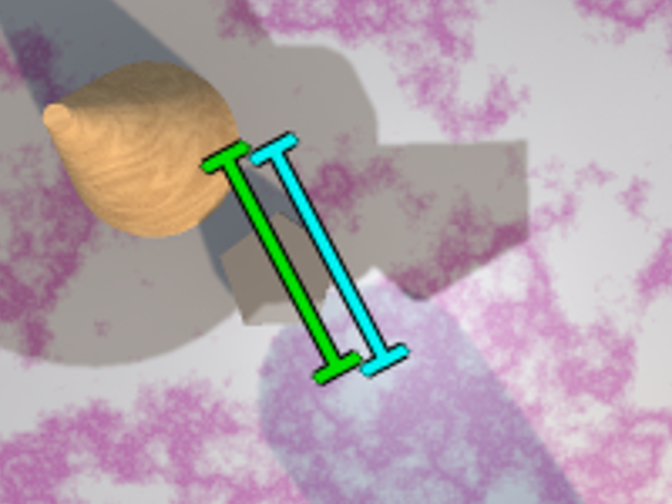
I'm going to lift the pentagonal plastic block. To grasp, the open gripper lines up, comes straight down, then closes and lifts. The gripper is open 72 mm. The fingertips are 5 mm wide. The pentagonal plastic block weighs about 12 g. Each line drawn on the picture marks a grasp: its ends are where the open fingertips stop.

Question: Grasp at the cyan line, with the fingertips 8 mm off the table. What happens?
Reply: A finger catches its edge, and pushes it aside.
